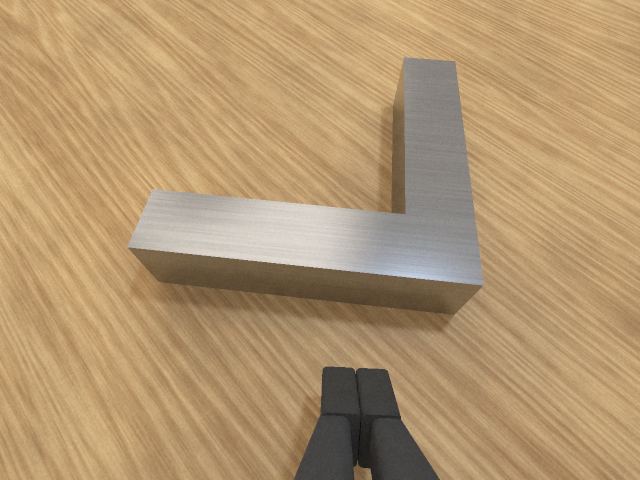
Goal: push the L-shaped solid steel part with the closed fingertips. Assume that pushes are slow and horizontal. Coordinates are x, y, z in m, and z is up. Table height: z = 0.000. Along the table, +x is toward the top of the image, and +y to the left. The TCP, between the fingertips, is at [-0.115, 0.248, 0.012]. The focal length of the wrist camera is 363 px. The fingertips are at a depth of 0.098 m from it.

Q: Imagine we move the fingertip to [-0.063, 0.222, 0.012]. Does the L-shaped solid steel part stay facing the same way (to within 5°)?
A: No.
